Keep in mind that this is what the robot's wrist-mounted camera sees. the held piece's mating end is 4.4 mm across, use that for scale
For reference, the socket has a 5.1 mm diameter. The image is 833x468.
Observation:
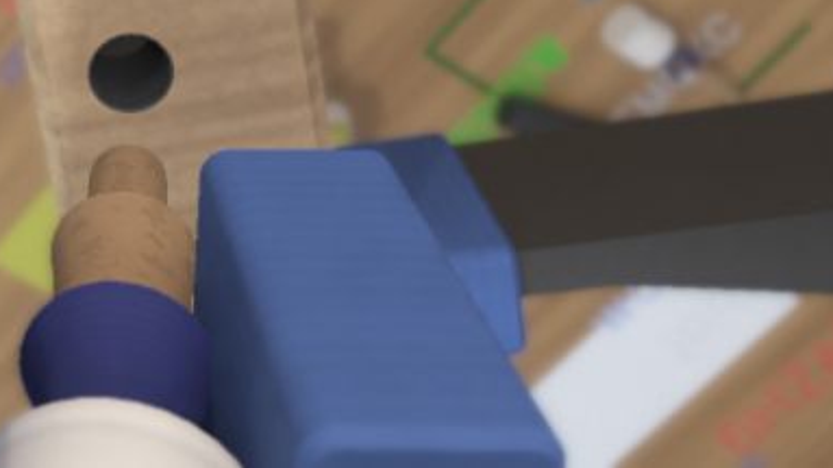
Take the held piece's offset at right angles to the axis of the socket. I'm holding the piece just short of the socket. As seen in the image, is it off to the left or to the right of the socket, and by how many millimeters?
To the left, 1.8 mm
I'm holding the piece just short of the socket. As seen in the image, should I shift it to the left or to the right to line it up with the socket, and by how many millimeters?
To the right, 1.8 mm
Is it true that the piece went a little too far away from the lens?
Yes
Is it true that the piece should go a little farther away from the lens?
No
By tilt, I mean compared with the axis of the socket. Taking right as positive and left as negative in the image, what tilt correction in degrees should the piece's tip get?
-8°
